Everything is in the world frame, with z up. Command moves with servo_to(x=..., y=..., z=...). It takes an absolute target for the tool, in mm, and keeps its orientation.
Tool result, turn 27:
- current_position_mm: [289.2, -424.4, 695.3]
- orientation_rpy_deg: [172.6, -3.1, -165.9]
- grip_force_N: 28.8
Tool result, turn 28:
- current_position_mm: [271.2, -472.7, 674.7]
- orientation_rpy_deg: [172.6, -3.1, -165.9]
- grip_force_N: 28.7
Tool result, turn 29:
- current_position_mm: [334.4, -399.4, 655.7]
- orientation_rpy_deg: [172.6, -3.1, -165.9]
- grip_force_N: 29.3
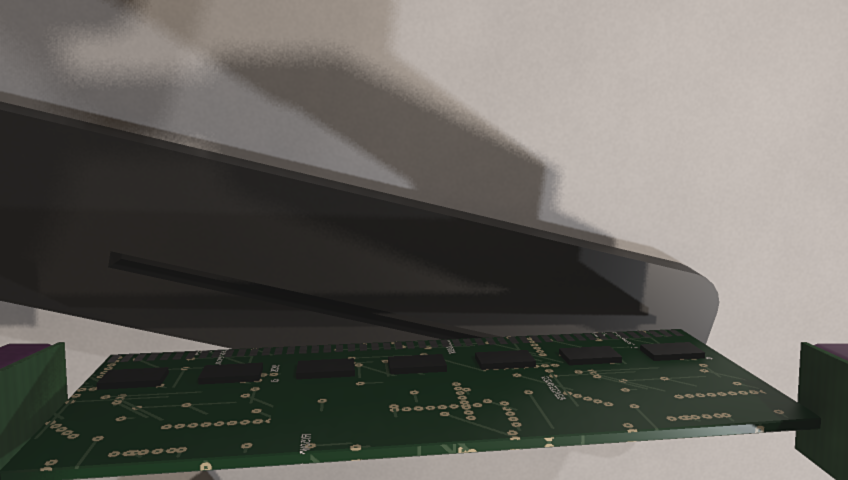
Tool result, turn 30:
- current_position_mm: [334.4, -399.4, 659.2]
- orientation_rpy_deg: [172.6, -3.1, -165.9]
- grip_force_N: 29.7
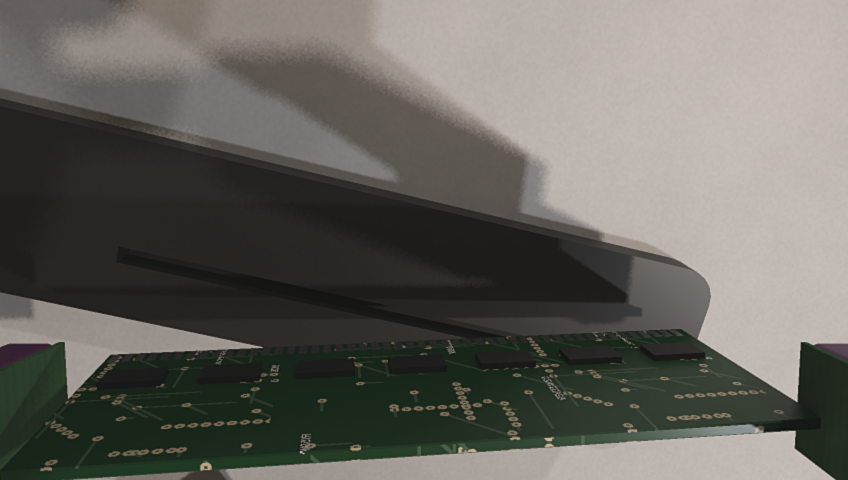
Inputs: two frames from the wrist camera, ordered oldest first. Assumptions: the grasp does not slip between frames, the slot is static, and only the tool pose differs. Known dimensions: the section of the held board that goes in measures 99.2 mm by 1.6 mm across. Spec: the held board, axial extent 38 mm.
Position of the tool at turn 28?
[271.2, -472.7, 674.7]
